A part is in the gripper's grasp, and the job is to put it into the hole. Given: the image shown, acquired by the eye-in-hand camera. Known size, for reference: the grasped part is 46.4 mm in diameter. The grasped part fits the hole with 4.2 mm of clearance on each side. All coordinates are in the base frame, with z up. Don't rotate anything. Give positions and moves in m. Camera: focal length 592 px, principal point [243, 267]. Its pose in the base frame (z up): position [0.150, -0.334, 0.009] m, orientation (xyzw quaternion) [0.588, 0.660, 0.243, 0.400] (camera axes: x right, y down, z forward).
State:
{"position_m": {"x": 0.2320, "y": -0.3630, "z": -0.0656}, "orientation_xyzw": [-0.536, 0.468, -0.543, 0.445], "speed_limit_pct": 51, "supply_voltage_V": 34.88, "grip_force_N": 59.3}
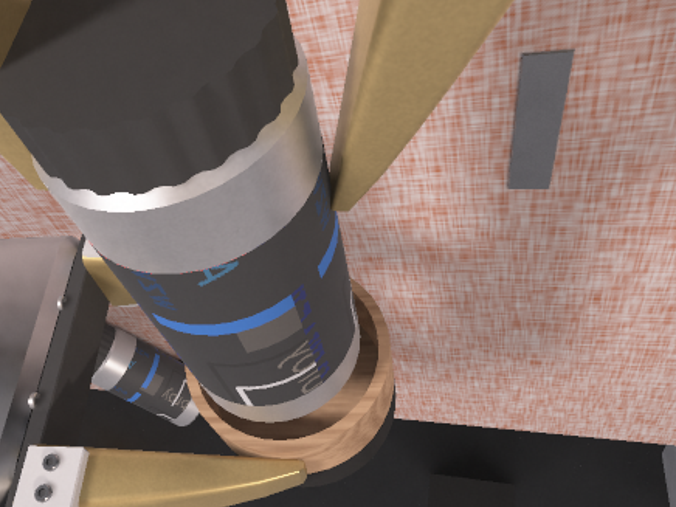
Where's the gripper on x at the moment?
0.2320
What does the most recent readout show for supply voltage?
34.88 V
